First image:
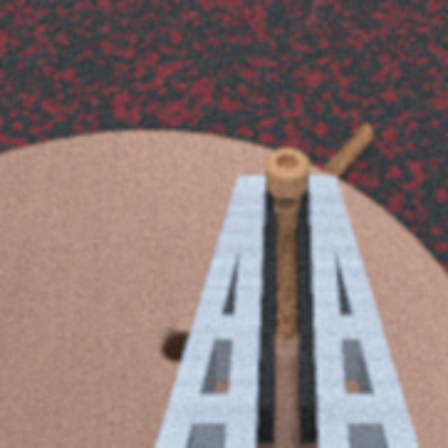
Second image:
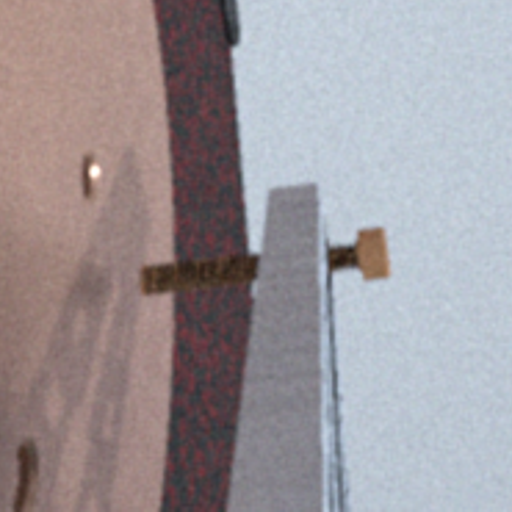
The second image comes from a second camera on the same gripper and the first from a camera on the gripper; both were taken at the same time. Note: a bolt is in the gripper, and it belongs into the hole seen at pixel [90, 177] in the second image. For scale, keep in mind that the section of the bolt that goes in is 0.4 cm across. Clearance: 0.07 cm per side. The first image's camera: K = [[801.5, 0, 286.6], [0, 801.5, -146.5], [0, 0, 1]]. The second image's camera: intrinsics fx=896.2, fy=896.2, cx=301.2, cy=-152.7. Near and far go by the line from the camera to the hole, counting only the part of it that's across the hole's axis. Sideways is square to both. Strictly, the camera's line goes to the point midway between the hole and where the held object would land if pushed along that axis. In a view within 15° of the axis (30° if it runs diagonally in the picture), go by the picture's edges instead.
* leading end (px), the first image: [287, 330]
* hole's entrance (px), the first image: [179, 342]
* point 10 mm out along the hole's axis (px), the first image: [176, 295]
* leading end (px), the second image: [143, 280]
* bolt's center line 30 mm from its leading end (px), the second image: [368, 254]
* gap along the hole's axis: 3 mm
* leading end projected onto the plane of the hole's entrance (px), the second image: [118, 283]
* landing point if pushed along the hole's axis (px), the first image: [287, 346]
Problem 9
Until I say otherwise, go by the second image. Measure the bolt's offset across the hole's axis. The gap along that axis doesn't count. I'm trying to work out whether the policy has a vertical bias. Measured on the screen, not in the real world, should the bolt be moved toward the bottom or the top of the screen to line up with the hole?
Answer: Top
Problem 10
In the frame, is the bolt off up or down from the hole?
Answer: down
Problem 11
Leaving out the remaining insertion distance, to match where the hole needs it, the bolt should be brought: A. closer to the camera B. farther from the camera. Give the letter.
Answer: A
